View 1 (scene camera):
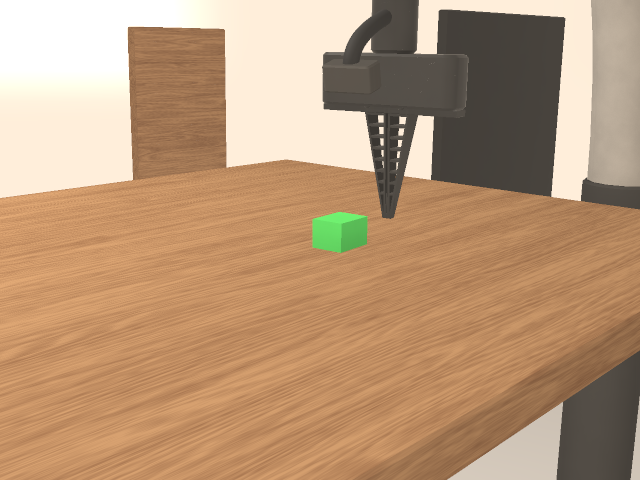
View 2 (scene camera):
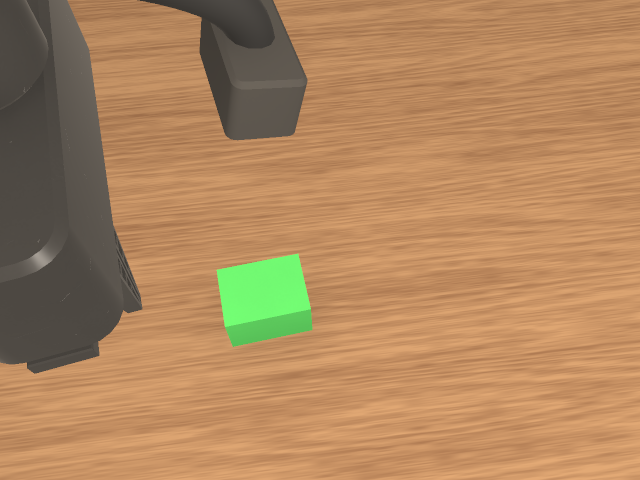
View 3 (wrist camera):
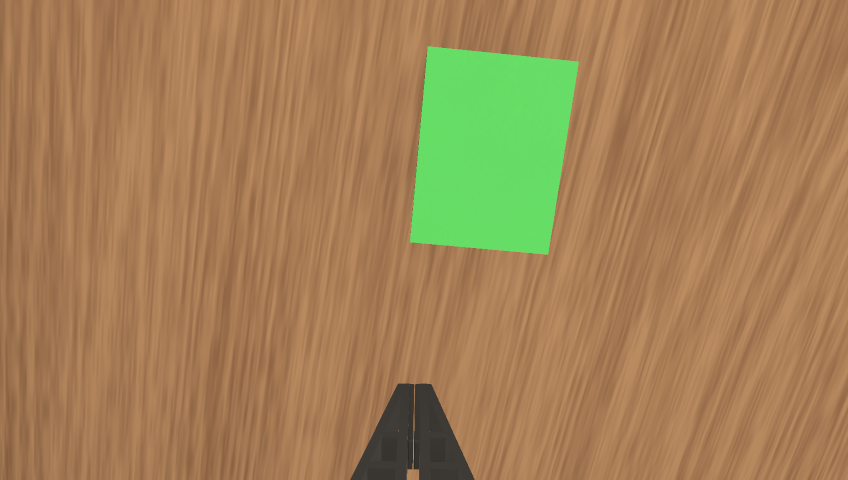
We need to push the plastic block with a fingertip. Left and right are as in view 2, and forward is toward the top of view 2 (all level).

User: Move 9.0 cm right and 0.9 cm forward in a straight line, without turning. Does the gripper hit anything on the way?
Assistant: Yes
